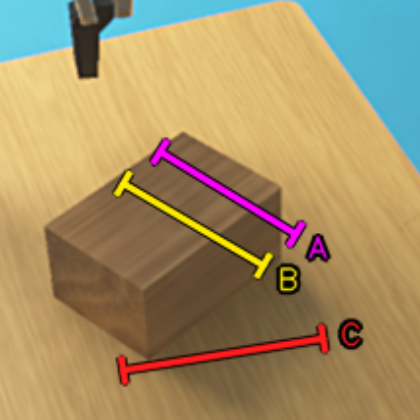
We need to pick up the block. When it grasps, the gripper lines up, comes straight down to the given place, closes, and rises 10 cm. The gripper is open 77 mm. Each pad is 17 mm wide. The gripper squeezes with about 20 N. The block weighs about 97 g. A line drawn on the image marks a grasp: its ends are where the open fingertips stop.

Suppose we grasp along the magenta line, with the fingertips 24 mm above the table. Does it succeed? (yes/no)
yes
